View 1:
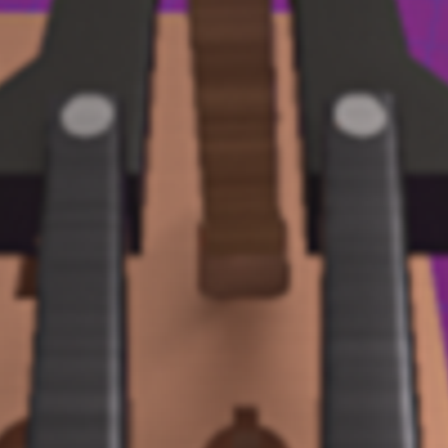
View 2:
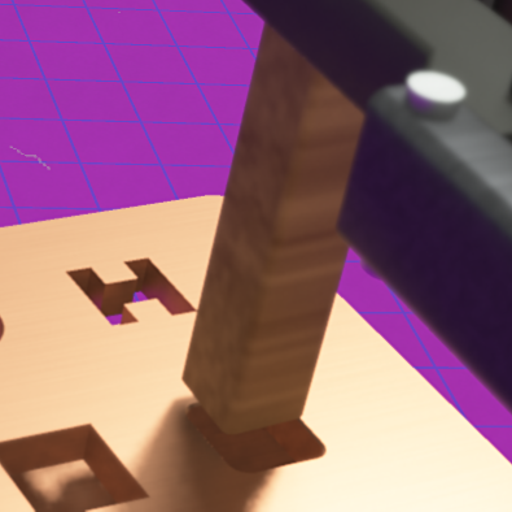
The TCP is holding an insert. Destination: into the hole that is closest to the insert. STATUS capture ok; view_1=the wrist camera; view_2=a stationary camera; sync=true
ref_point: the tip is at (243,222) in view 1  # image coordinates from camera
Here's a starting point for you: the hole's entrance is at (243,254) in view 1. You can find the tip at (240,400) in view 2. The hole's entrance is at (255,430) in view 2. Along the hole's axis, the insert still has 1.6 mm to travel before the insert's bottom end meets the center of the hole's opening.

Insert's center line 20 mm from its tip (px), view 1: (237,129)
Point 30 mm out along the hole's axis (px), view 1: (244,100)
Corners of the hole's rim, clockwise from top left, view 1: (199,214), (285,214), (289,296), (198,296)
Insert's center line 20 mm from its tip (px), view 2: (274,269)
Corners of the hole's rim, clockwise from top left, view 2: (180,407), (271,389), (331,453), (238,474)
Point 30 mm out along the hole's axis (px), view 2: (308,219)
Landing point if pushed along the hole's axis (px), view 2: (238,410)
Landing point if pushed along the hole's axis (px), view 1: (243,230)

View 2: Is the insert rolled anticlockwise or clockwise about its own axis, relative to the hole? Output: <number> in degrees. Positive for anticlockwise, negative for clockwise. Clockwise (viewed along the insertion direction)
0

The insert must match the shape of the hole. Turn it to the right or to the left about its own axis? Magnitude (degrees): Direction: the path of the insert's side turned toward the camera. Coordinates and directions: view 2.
0 deg

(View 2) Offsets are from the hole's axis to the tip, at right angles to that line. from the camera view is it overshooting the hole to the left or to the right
to the left

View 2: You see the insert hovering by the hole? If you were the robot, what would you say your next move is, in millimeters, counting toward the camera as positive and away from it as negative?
+3 mm

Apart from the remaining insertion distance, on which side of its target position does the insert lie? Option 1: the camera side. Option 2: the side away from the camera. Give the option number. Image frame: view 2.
2

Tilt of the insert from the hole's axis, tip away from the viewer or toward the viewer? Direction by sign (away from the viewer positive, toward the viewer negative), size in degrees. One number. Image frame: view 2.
4

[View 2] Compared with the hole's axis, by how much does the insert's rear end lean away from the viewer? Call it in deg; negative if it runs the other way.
-4
